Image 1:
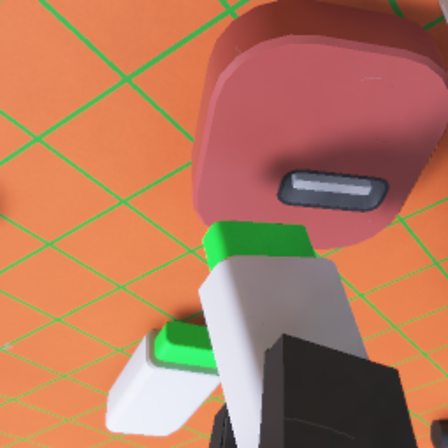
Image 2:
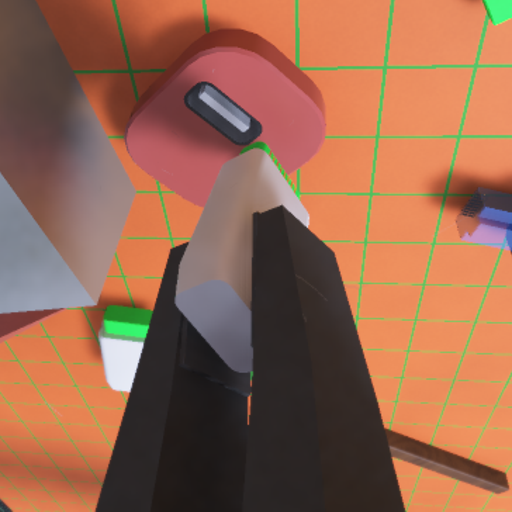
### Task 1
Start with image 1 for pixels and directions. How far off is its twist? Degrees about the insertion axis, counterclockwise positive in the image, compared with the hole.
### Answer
-12
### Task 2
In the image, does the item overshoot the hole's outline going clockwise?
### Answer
Yes.
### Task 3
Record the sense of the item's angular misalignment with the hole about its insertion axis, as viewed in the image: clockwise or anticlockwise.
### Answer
clockwise
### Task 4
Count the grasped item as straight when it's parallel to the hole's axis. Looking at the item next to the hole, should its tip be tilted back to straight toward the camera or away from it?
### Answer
Its tip should be tilted back away from the camera.
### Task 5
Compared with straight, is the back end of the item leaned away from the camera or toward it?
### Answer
Away from the camera
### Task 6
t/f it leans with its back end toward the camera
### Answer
false
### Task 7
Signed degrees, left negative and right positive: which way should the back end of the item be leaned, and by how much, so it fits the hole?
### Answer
-9°
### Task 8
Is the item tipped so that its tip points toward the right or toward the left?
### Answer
Its tip points toward the left.
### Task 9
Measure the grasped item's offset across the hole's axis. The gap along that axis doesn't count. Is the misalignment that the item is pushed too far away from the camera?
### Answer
No
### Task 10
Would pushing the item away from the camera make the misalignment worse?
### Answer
No
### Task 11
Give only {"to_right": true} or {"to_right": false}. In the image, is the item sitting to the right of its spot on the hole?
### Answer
{"to_right": false}
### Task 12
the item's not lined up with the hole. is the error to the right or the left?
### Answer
to the left
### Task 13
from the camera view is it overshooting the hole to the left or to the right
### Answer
to the left
